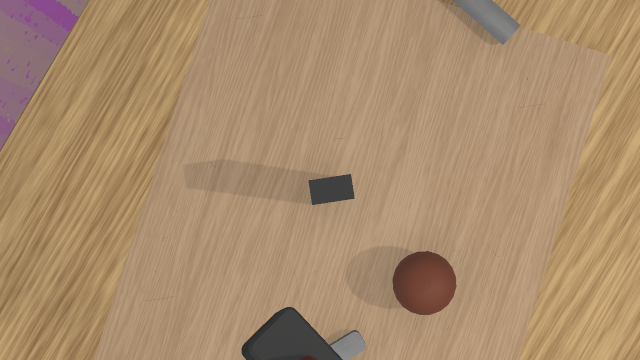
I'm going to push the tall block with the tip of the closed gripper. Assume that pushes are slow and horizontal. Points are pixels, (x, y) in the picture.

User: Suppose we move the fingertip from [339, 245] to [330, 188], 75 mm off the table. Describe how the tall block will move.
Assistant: It starts to tip over.
